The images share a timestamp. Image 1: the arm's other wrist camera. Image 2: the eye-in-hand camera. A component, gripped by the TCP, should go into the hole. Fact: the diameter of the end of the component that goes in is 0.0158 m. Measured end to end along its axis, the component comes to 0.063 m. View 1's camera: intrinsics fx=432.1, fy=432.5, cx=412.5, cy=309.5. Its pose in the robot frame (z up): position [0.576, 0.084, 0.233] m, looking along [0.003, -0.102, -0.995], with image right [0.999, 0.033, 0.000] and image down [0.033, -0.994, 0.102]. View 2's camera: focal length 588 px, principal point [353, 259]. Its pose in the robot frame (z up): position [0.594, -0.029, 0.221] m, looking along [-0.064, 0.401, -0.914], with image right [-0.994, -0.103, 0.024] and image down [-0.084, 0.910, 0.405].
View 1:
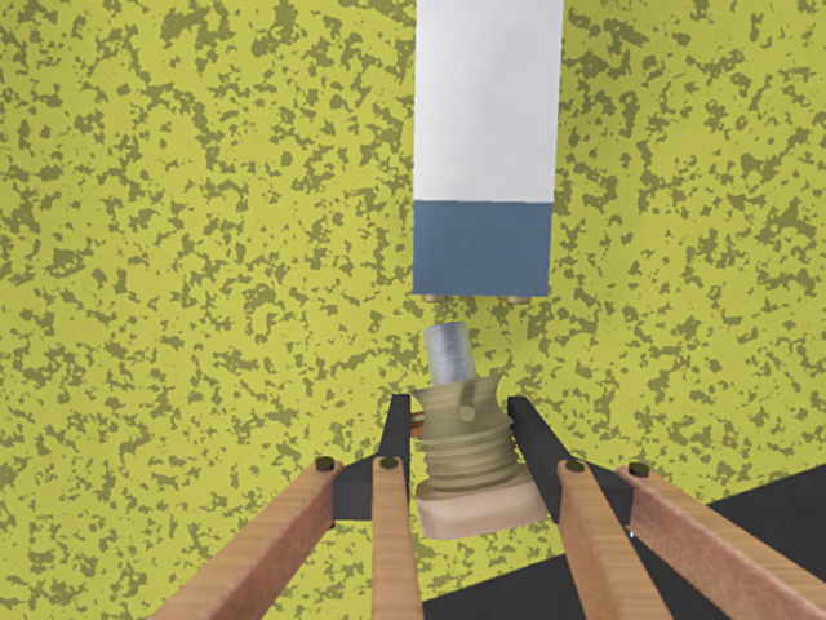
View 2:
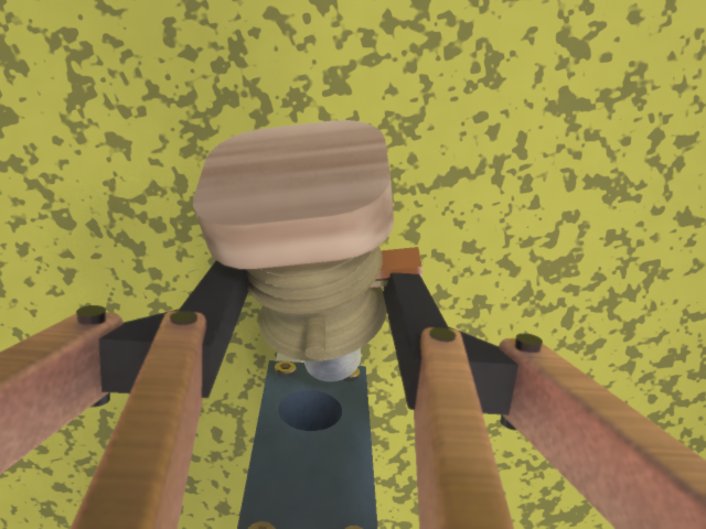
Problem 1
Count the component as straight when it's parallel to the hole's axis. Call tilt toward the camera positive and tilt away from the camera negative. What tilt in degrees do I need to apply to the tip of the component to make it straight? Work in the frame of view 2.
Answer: +17°
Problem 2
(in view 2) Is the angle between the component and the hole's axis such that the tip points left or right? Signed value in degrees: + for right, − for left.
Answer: 11
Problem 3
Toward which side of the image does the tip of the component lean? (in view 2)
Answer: Right
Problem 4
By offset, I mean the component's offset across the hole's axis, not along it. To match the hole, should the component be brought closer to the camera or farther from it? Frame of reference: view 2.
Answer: Closer
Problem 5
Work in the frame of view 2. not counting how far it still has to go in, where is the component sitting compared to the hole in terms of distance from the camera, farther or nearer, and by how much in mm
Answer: farther, 4 mm
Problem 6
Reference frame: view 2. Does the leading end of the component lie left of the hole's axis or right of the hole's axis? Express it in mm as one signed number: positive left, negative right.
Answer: -5
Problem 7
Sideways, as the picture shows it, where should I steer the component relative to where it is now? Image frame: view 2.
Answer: Further left
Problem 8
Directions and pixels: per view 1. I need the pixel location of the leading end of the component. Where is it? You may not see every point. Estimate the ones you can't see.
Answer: [443, 326]
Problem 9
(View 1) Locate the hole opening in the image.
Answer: [461, 285]
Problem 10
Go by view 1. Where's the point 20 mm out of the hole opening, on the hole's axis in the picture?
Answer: [459, 344]
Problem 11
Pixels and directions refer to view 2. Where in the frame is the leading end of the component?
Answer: [333, 360]
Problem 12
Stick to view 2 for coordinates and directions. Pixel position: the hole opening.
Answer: [310, 409]
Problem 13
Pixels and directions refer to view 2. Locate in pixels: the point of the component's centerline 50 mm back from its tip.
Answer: [303, 215]
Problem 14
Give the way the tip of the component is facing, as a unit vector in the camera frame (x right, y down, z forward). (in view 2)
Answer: [0.11, 0.76, 0.64]
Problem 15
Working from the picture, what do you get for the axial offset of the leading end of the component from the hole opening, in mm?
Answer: 14 mm
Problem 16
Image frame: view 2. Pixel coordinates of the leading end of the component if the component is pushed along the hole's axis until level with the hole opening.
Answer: [329, 402]
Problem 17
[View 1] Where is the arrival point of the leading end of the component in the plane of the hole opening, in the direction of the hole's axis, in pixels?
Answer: [445, 285]
